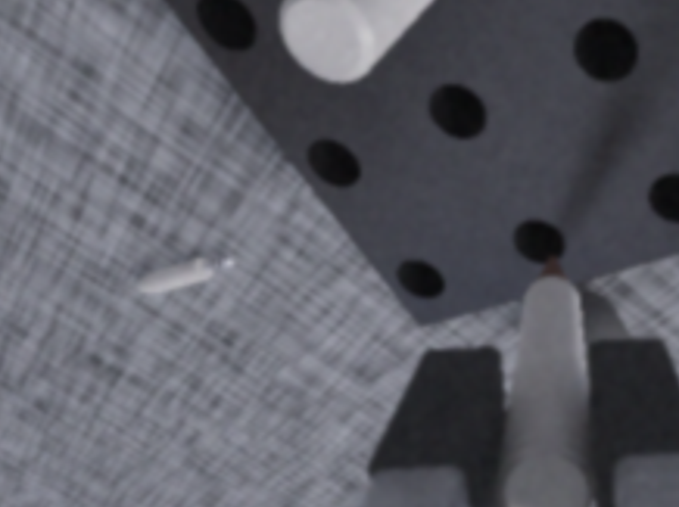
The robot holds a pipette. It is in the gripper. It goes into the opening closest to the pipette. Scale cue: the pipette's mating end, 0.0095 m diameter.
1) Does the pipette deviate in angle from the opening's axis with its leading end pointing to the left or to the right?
Left

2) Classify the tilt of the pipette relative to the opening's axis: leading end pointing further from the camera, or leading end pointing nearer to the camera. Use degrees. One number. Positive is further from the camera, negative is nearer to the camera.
29

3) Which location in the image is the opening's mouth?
(539, 242)

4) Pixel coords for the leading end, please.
(553, 259)

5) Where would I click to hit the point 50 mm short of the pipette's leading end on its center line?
(551, 316)

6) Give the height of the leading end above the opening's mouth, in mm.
4.0 mm

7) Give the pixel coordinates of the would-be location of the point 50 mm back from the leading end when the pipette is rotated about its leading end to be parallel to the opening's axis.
(494, 412)

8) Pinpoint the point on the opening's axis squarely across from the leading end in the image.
(535, 251)

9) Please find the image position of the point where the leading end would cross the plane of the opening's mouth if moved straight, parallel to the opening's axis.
(557, 249)
